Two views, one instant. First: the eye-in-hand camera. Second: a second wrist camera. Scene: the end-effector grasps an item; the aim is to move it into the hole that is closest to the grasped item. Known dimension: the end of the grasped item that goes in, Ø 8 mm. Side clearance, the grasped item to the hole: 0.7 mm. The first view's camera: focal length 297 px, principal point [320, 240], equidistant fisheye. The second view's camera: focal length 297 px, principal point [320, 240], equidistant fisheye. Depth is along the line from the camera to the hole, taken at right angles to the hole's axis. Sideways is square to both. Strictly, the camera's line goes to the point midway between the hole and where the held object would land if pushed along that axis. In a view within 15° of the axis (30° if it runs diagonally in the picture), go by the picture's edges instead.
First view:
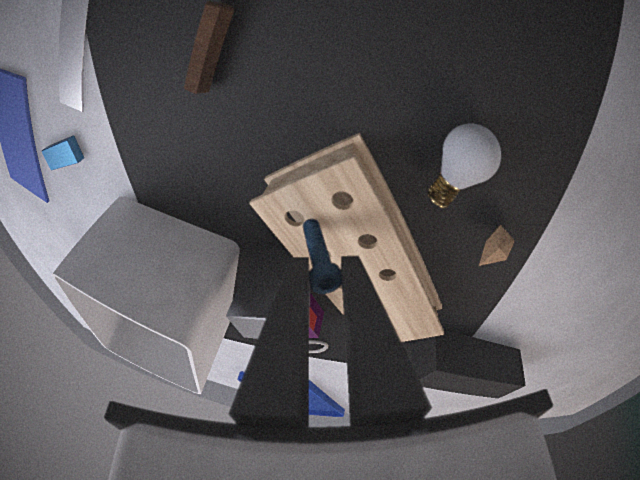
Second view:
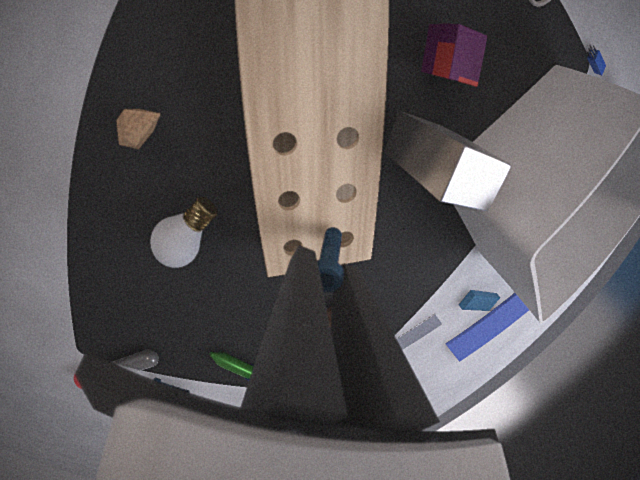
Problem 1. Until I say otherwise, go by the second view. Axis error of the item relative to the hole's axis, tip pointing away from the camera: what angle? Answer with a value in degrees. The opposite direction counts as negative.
16
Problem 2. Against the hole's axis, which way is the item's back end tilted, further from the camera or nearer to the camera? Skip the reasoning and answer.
nearer
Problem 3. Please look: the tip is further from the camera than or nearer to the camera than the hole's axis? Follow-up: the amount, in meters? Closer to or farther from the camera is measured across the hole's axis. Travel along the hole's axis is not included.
nearer, 0.0072 m
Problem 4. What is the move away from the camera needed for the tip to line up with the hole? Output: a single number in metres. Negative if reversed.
0.0072
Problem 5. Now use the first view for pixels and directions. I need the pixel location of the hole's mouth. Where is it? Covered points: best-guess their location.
[294, 218]
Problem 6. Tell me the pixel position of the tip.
[310, 225]
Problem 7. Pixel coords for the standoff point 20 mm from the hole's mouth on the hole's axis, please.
[282, 249]
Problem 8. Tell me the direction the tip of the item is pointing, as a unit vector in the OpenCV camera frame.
[-0.19, -0.64, 0.75]
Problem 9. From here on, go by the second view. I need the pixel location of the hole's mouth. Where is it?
[344, 239]
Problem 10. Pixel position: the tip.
[333, 234]
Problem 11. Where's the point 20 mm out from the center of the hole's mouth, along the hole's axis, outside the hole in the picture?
[358, 266]
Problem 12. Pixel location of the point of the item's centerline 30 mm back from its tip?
[327, 271]
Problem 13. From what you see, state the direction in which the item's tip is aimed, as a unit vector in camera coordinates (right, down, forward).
[0.12, -0.48, 0.87]
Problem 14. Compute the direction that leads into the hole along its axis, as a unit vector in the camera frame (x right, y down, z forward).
[-0.24, -0.58, 0.78]
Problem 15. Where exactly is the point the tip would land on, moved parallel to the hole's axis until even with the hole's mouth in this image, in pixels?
[332, 232]
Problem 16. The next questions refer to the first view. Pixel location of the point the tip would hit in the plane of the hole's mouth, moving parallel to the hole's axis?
[311, 223]
